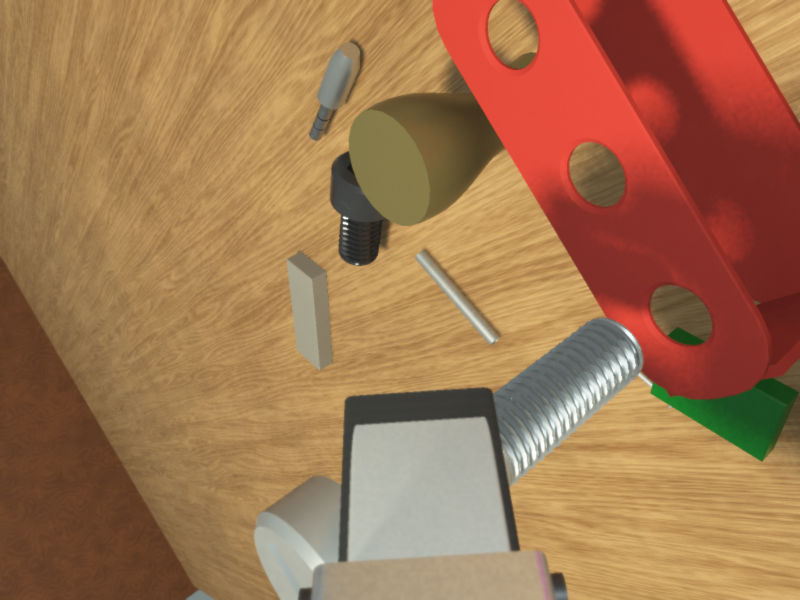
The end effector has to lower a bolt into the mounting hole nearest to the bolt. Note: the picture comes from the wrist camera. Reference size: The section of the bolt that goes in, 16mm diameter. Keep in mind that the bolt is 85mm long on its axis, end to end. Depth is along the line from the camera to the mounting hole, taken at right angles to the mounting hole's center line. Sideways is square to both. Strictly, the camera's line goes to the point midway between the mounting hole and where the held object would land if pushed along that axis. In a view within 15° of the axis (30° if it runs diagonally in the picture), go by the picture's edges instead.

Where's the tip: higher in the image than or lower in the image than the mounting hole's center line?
Higher
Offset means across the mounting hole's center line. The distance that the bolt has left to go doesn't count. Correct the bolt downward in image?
Yes
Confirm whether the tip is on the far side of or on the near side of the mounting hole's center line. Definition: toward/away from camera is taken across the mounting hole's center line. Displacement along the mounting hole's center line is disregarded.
Near side
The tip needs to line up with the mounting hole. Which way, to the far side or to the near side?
Far side
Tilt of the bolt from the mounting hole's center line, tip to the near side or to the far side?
Far side
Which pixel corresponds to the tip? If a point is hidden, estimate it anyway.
(613, 347)
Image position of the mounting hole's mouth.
(676, 318)
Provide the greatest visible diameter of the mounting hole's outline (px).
72
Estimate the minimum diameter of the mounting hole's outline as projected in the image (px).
52
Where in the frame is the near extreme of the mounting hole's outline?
(697, 301)
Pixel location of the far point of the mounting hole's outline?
(657, 333)
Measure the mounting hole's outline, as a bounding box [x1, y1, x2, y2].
[645, 287, 709, 349]
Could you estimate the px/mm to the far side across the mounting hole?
3.0
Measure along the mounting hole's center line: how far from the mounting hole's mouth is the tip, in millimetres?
27.6 mm
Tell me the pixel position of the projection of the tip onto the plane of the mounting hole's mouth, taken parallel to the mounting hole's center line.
(682, 292)
